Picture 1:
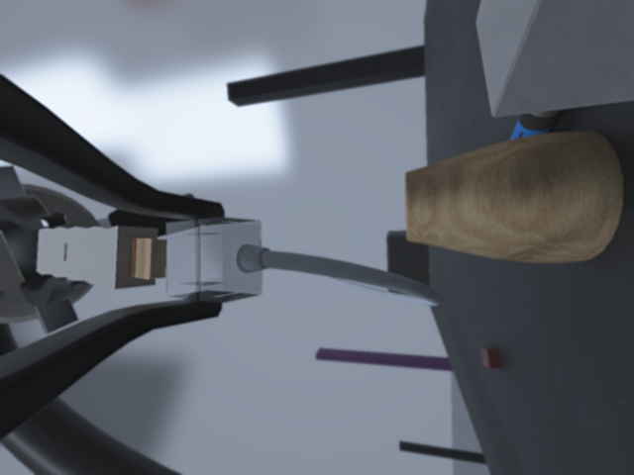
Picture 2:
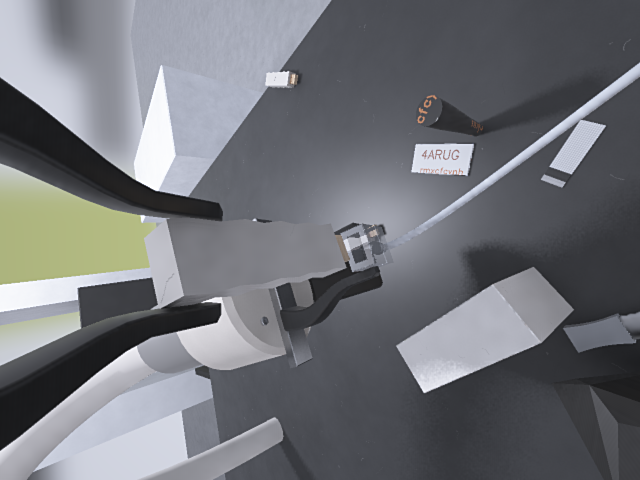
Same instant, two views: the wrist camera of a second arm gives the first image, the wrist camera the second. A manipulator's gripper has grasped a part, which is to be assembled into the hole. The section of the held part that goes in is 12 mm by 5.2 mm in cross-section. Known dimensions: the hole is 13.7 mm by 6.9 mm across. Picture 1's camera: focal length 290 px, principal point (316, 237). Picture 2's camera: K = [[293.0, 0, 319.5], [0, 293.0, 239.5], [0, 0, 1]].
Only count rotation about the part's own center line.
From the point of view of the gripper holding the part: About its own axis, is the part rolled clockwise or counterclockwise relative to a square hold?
counterclockwise

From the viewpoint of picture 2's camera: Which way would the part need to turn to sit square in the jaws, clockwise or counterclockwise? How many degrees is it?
19° clockwise

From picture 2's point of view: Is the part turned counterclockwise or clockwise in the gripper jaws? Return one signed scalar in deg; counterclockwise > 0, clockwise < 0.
+19

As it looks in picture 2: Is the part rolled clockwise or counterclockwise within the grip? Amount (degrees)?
19° counterclockwise
